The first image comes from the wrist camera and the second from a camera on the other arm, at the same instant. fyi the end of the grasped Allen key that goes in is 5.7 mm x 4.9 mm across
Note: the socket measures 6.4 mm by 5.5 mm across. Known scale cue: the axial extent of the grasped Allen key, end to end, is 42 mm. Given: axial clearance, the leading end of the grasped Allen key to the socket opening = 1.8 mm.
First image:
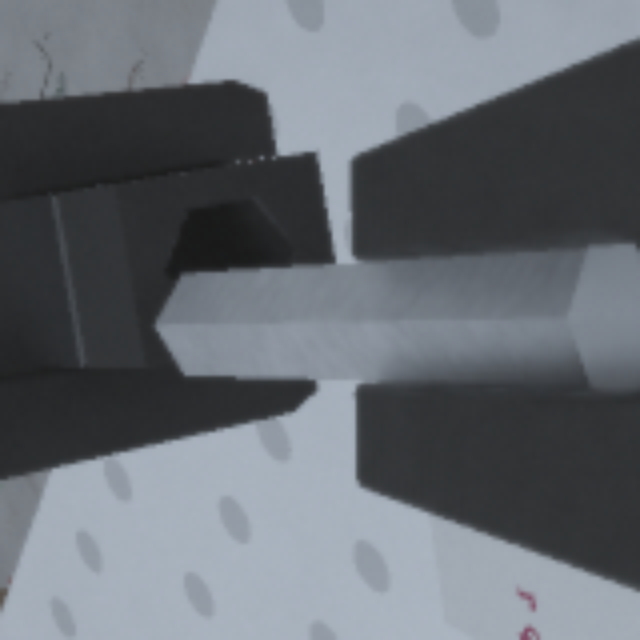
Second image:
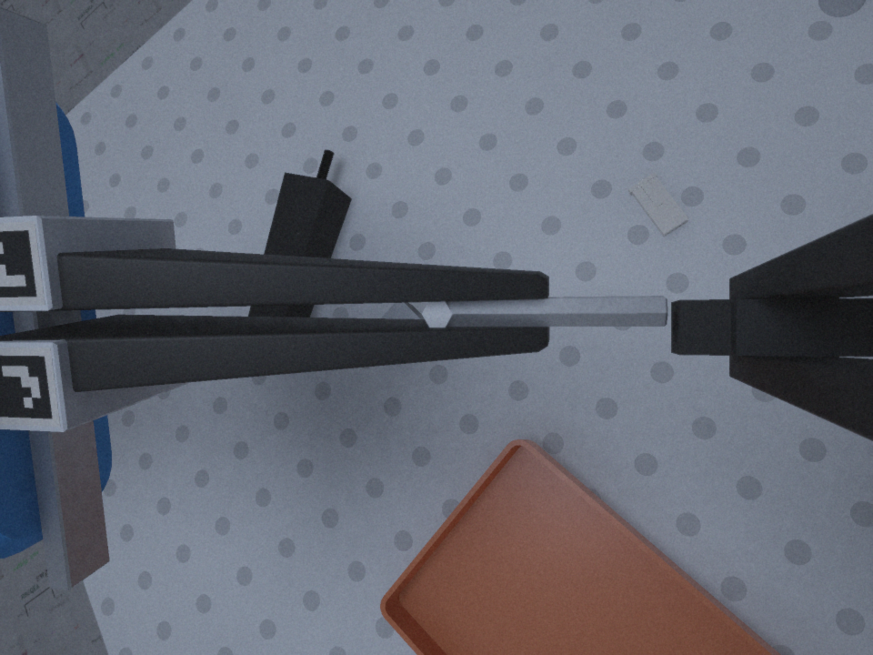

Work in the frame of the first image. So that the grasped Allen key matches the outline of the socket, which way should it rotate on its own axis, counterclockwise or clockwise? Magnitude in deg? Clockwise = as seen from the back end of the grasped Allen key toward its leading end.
Counterclockwise, 9°
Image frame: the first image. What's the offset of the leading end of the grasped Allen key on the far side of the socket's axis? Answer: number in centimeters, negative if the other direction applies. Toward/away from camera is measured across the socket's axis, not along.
-0.20
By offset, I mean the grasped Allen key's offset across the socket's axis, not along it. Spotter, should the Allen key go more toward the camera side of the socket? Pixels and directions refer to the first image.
No
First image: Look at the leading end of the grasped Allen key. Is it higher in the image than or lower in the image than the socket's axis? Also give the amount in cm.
Lower, 0.31 cm
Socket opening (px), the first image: (231, 259)
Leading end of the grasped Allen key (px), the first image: (210, 324)
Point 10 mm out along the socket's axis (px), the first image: (325, 253)
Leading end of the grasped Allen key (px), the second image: (666, 310)
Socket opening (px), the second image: (675, 327)
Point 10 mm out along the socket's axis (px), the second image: (615, 327)
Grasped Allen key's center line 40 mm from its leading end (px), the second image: (438, 312)
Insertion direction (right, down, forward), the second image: [0.97, 0.00, -0.22]
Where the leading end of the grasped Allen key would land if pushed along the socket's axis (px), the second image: (677, 310)
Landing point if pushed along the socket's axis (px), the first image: (194, 324)
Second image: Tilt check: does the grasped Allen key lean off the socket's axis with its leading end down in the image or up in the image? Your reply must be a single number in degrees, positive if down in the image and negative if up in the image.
0
